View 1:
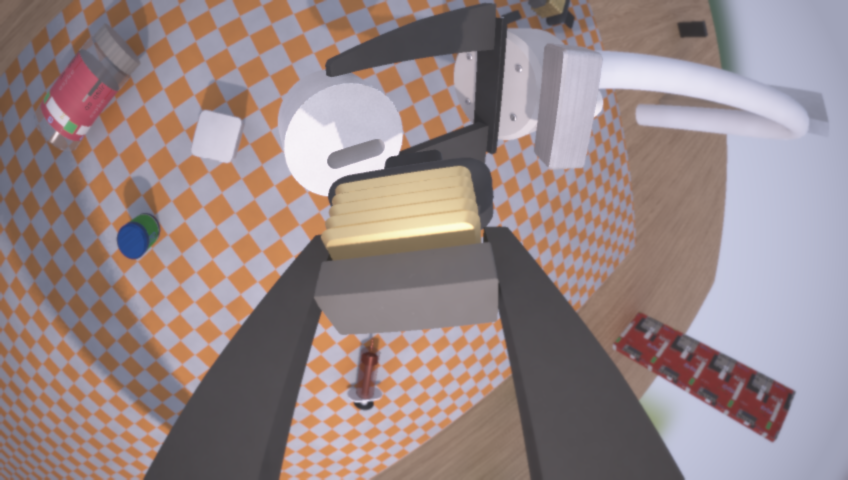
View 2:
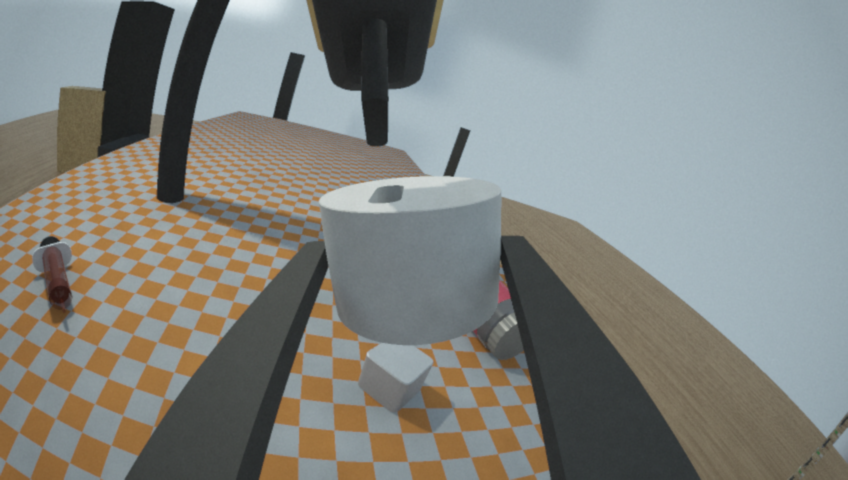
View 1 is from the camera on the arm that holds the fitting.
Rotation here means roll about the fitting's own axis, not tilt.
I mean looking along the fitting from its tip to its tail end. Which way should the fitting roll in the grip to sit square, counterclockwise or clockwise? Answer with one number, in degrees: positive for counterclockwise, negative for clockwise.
7
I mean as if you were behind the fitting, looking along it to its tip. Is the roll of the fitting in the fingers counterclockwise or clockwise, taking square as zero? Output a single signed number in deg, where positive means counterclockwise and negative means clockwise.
7
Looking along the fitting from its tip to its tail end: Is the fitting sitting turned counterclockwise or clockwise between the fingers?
clockwise
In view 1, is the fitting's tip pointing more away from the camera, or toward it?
away
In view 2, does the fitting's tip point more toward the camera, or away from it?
toward
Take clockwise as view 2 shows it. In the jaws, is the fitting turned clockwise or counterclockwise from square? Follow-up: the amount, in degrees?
7 degrees clockwise
